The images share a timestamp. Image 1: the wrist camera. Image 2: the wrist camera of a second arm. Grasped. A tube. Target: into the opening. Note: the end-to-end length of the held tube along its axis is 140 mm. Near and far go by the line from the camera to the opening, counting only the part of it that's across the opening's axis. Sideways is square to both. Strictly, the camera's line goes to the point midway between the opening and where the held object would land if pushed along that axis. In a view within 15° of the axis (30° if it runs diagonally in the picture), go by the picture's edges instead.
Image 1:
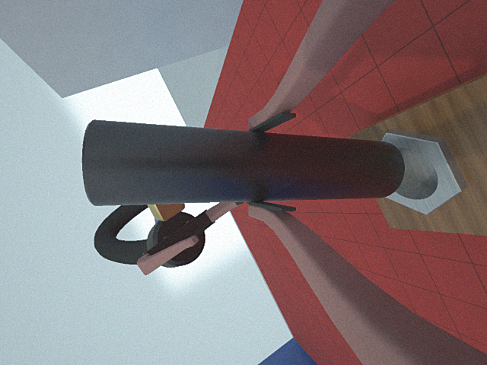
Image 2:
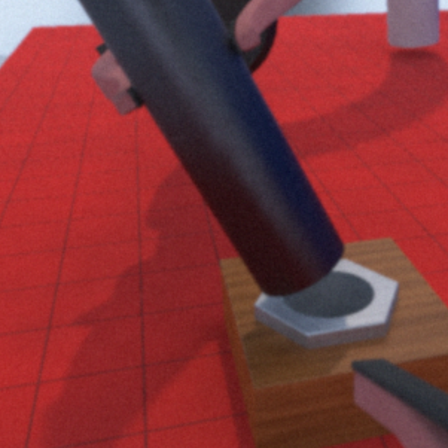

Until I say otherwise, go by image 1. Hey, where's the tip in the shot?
(377, 169)
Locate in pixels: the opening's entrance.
(406, 174)
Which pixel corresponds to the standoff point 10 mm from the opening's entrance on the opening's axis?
(394, 181)
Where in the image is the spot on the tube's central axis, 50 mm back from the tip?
(301, 168)
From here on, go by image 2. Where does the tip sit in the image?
(301, 265)
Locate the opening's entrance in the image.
(328, 292)
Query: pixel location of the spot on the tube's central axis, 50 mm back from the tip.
(227, 139)
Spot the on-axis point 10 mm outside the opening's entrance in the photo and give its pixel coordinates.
(328, 267)
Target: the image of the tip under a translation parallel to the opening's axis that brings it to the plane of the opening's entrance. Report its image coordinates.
(302, 301)
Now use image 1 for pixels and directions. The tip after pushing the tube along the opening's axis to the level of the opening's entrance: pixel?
(394, 159)
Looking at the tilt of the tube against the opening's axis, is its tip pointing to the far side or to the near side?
Far side
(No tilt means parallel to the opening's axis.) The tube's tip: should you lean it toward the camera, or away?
toward
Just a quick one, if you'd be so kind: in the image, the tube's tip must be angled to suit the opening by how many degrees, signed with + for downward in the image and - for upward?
-23°
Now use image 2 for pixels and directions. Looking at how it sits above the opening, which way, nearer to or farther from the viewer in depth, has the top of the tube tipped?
Toward the viewer
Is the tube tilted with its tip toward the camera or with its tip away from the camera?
It's tilted 2° with its tip away from the camera.
